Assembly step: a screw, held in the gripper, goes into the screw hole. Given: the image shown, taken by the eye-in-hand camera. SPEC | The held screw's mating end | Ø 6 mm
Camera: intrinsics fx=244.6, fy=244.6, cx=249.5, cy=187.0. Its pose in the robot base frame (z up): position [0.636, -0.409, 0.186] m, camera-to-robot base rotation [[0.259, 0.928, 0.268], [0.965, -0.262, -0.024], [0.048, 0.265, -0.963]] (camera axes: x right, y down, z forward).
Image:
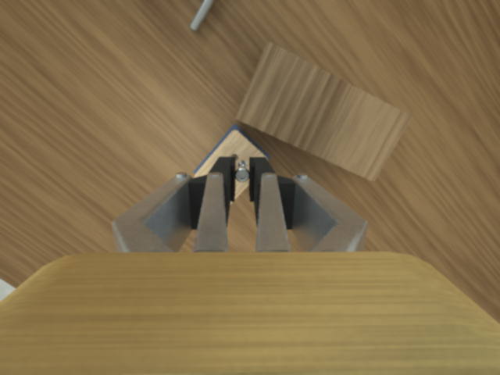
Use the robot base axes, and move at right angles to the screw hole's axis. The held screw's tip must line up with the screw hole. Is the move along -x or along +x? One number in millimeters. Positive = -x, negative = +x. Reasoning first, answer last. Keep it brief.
Move right ≈ -6.2 mm, along [0.26, 0.97, 0.00]
Move toward the bottom of the picture ≈ -2.0 mm, along [0.97, -0.26, 0.00]
x: -6.2 × 0.26 + -2.0 × 0.97 = -3.6 mm
=> +3.6

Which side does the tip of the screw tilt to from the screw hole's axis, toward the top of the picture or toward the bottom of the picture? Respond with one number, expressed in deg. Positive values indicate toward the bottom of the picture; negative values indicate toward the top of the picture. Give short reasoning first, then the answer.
Tip at (242, 164)
30 mm back along its center line: (242, 175)
If it were straight, that would be at (243, 172)
The difference has a component of 2.9 px toward the bottom of the picture
At about 1.53 px/mm, that's 2.9 / 1.53 = 1.9 mm
Its back end leans asin(1.9 / 30) = 4° that way, so its tip points toward the top of the picture
=> -4

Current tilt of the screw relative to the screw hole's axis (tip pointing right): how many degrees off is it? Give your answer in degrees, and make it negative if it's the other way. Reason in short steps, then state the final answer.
Tip at (242, 164)
30 mm back along its center line: (242, 175)
If it were straight, that would be at (243, 172)
The difference has a component of 0.9 px left
At about 1.57 px/mm, that's 0.9 / 1.57 = 0.6 mm
Its back end leans asin(0.6 / 30) = 1° that way, so its tip points right
=> +1

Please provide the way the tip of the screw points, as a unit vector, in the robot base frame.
[-0.06, 0.04, -1.00]

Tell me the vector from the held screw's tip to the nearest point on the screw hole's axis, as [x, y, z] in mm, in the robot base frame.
[-3.6, -5.5, 0.0]

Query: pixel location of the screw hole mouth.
(234, 157)

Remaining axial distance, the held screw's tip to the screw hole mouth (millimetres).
Can't tell exactly when looking along the axis: about 3 to 25 mm. A side view would settle it.

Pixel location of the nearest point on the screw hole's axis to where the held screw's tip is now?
(234, 161)

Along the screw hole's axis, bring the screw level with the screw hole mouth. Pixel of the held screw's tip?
(241, 159)
